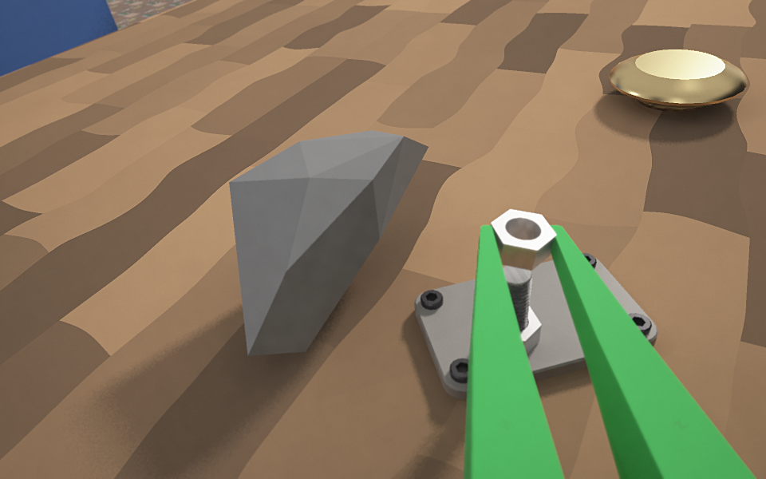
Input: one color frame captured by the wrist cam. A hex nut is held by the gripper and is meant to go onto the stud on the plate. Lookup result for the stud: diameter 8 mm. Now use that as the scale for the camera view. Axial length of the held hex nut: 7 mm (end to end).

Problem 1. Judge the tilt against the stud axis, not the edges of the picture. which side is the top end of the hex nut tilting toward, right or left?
right

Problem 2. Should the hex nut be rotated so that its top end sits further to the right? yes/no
no

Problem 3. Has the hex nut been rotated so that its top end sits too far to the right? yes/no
yes
